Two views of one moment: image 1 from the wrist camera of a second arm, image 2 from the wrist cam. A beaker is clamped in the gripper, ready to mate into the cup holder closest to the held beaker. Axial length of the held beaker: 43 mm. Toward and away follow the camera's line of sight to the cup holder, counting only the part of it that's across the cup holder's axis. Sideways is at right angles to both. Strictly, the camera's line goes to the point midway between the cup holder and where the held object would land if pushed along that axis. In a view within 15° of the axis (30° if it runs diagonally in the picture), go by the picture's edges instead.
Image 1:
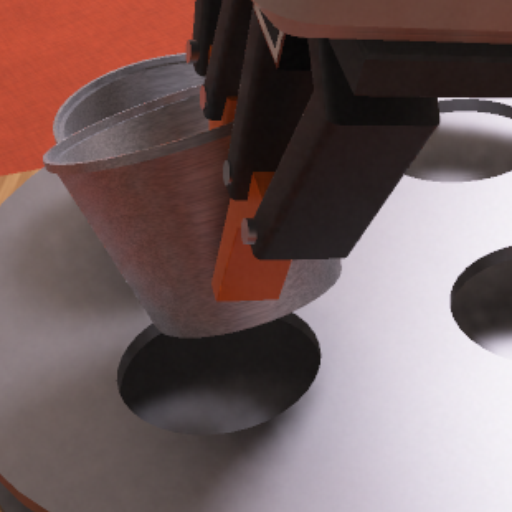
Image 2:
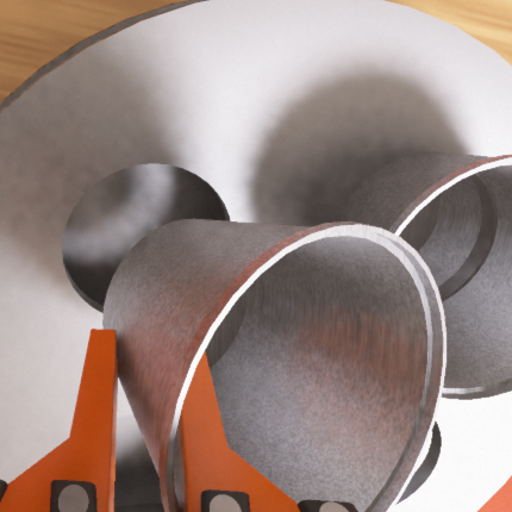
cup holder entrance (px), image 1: [218, 362]
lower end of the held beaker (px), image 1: [247, 293]
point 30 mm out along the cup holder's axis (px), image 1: [197, 255]
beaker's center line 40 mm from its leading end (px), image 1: [193, 124]
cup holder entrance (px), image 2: [148, 246]
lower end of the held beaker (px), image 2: [180, 304]
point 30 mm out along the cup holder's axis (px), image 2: [179, 312]
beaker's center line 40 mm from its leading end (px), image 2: [312, 399]
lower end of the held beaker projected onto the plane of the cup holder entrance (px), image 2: [167, 275]
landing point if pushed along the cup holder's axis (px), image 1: [254, 339]

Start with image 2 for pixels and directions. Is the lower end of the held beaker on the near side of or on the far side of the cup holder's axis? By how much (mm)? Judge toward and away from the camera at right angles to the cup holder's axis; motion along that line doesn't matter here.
far side, 11 mm

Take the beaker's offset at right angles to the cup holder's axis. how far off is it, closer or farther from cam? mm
farther, 11 mm

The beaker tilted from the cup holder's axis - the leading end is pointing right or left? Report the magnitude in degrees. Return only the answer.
left, 20°

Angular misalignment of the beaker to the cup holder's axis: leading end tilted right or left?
left

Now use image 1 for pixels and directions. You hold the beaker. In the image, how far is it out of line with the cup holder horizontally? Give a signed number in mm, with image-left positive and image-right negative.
-9 mm
